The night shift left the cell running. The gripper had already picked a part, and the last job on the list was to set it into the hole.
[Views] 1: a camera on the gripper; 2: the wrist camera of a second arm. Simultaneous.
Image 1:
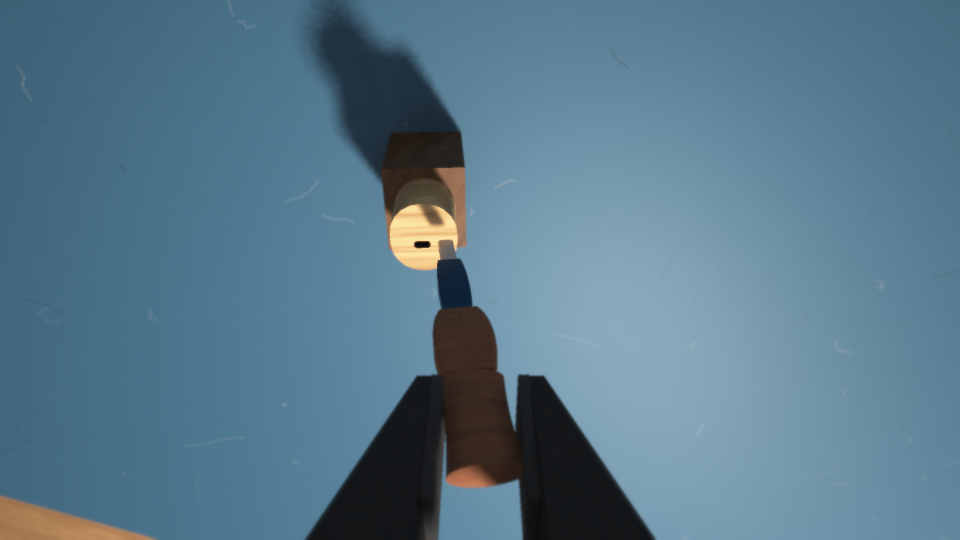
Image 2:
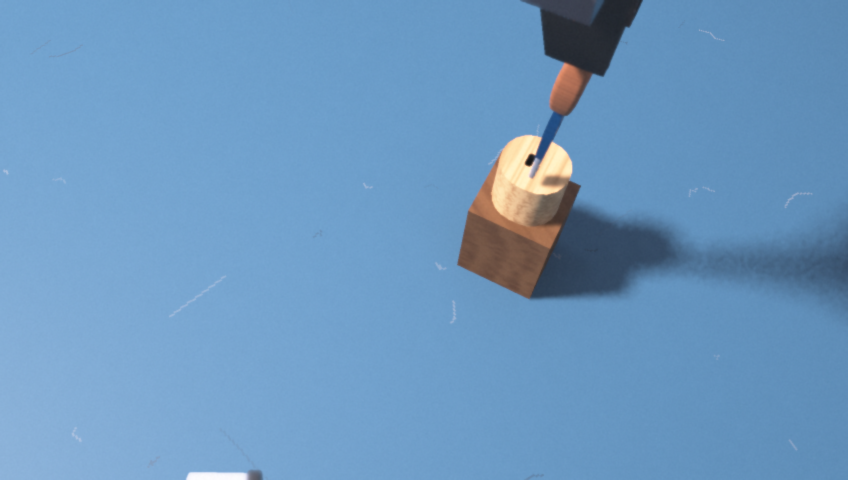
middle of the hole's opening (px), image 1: [422, 244]
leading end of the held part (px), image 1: [445, 242]
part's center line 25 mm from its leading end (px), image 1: [451, 278]
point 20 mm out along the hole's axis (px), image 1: [420, 275]
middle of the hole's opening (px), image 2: [530, 160]
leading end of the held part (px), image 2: [533, 172]
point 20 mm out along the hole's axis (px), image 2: [540, 126]
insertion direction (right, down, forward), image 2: [-0.06, 0.46, 0.88]
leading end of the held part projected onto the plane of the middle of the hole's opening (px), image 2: [530, 181]
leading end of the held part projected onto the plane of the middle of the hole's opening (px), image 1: [445, 234]

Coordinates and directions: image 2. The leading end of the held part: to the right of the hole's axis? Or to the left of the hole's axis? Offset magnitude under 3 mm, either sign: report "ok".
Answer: ok

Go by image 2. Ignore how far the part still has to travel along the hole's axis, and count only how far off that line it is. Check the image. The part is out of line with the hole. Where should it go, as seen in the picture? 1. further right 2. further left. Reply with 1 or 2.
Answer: 2

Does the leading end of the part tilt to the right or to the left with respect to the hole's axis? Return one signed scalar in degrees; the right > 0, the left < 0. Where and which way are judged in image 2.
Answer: -3

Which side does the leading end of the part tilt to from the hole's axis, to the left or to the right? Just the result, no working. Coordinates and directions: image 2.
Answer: left

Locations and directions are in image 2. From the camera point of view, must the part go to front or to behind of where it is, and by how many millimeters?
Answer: To behind, 8 mm

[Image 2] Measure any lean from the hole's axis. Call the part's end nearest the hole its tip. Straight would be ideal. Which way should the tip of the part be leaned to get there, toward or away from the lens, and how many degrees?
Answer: Toward the lens, 5°

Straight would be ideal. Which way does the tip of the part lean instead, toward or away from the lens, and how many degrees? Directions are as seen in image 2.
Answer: Away from the lens, 5°

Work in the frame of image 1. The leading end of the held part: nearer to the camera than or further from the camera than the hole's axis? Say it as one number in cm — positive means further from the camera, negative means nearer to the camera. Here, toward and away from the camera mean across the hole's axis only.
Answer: -0.4

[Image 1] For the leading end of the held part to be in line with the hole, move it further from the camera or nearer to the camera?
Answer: further
